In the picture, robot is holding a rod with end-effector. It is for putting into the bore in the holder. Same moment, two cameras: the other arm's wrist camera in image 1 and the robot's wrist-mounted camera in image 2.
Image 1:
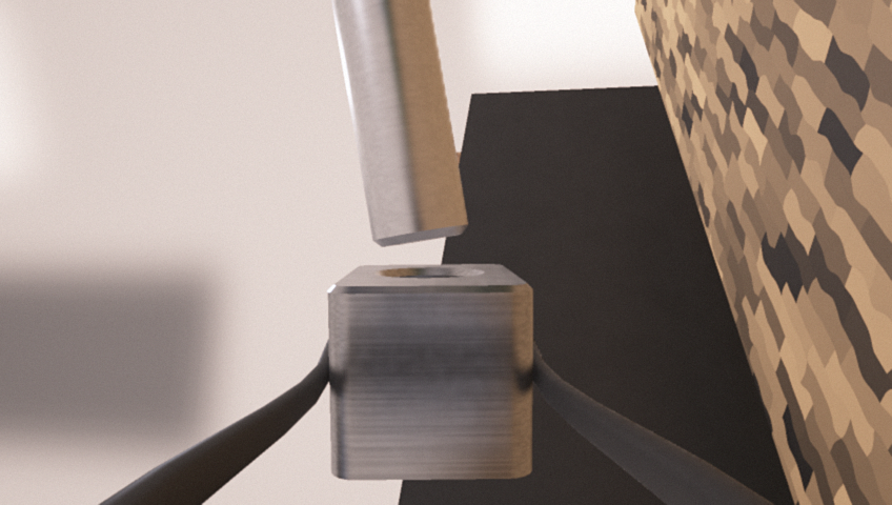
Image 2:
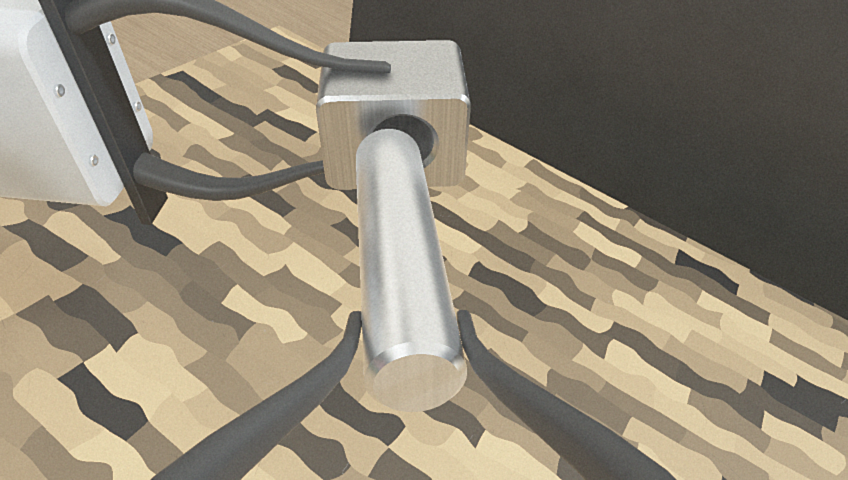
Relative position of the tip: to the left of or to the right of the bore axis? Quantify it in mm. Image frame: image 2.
5.7 mm left

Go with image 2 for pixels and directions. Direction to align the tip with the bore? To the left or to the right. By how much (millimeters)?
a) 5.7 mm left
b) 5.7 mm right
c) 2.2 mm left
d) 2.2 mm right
b

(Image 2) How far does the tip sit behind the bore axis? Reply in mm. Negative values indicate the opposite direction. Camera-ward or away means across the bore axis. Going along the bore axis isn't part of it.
-1.6

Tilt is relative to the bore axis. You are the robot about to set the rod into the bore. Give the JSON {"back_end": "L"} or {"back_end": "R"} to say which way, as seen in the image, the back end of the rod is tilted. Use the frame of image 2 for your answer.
{"back_end": "R"}

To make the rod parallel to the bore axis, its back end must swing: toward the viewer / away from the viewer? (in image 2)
Away
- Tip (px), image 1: (421, 240)
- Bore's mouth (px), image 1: (428, 272)
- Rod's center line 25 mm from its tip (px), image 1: (405, 142)
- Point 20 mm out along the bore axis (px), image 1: (428, 195)
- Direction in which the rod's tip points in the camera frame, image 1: [0.17, 0.99, 0.01]
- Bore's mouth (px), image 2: (402, 145)
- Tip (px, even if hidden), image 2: (387, 155)
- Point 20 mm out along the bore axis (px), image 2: (403, 178)
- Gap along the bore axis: 8.5 mm
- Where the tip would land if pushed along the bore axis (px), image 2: (387, 142)
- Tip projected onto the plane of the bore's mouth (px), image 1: (422, 274)

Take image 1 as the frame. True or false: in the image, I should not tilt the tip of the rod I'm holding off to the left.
False

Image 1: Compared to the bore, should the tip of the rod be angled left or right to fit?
Left.
